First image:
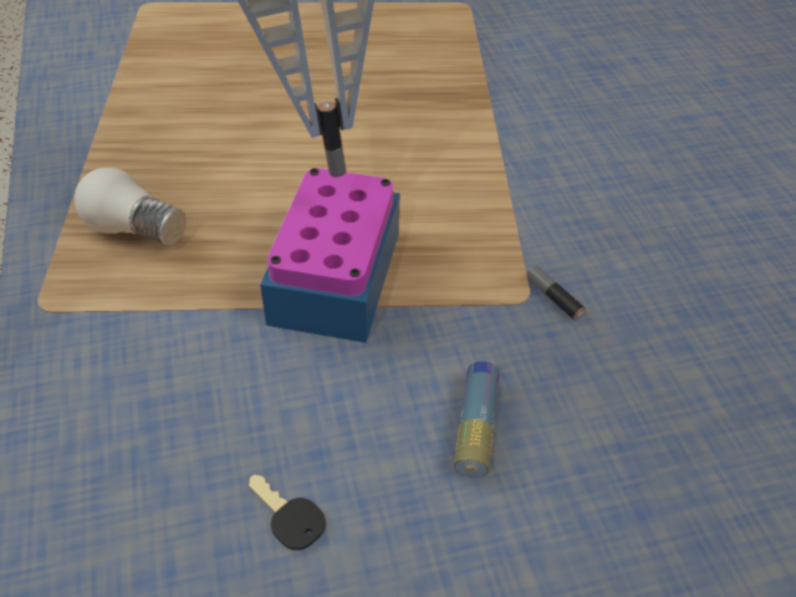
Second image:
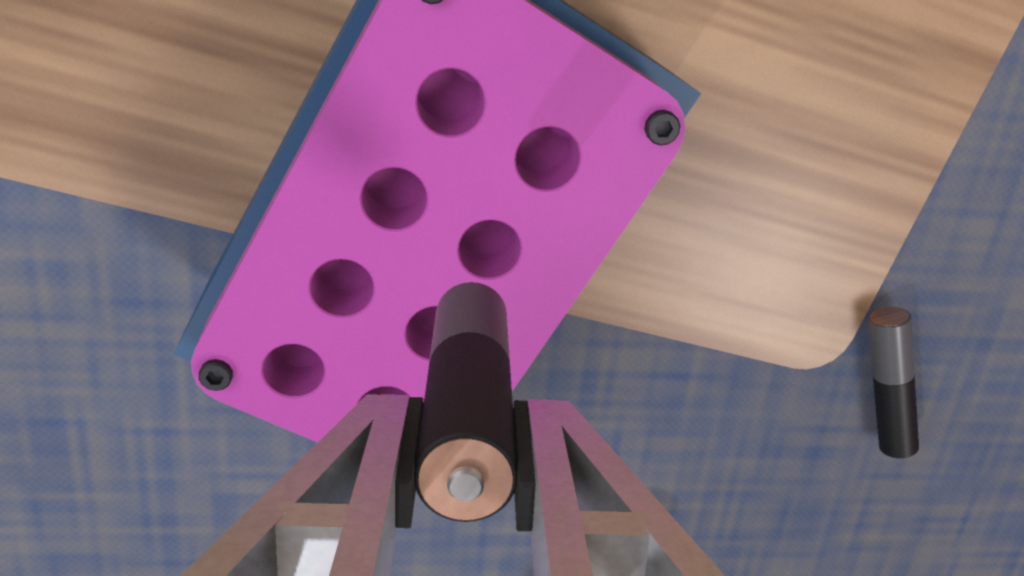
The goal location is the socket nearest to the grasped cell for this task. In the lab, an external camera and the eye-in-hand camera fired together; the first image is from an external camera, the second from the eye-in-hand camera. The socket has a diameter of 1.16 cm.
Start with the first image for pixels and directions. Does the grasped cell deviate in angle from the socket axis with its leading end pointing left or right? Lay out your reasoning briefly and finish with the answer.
Leading end at [337, 172]
30 mm back along its center line: [330, 128]
If it were straight, that would be at [336, 129]
The difference has a component of 5.8 px left
At about 1.82 px/mm, that's 5.8 / 1.82 = 3.2 mm
Its rear end leans asin(3.2 / 30) = 6° that way, so its leading end points right
So: right

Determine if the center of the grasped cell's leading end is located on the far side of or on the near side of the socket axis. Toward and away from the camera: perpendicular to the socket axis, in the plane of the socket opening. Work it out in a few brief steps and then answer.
The first image: leading end at [337, 172], socket at [350, 216]
The second image: leading end at [471, 314], socket at [490, 250]
Let g be the gap along the axis, d the offset away from the first image's camera, and s the offset to the right in the first image
s ≈ -6.5 mm
In the first image it looks 25.1 mm out along the axis: 0.75 g + 0.66 d + 0.01 s = 25.1
In the second image it looks 8.6 mm out along the axis: 0.4 g - 0.81 d + 0.44 s = 8.6
Solving: g = 32.1 mm, d = 1.7 mm
So: far side

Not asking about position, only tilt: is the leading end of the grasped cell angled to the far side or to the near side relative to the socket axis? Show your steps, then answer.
If it were straight, the grasped cell would be seen about 51° from end-on
It's seen about 55° from end-on
Its rear end leans 55 - 51 = 4° to the far side, so its leading end points to the near side
So: near side
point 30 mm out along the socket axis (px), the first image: [349, 177]
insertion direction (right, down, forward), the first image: [-0.02, 0.68, 0.74]
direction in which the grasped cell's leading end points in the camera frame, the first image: [0.09, 0.71, 0.70]
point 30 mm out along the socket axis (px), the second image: [508, 325]
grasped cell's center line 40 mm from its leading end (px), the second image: [466, 459]
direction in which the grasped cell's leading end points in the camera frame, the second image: [-0.02, -0.34, 0.94]
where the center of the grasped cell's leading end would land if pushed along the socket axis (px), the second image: [458, 234]
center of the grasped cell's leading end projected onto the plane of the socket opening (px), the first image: [339, 214]
